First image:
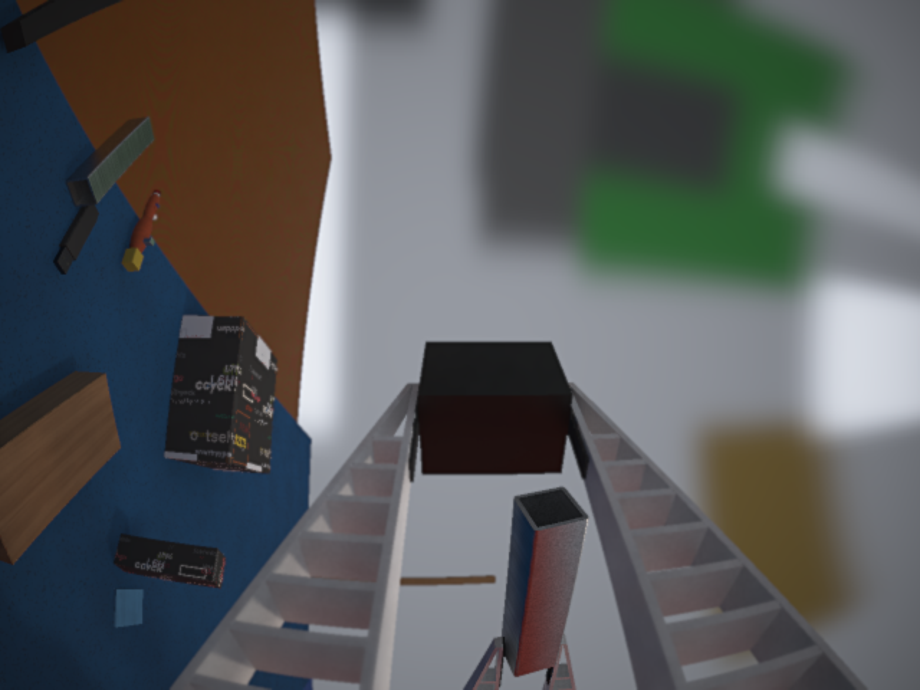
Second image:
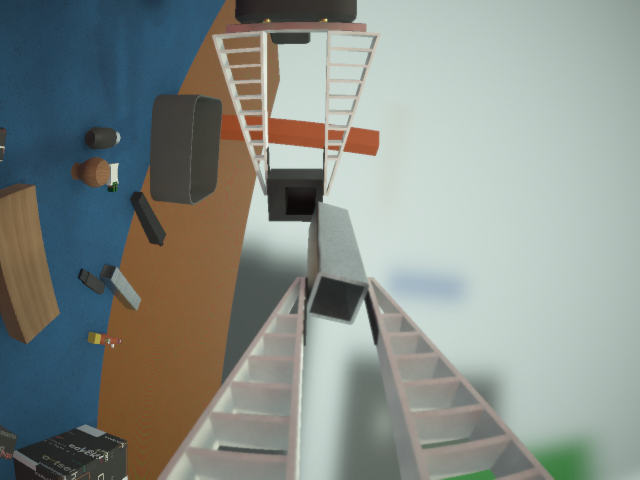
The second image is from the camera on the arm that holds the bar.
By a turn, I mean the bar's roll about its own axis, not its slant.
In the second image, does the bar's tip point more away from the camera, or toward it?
away

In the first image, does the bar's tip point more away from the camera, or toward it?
toward

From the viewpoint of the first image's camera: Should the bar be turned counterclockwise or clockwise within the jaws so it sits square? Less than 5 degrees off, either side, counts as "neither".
clockwise
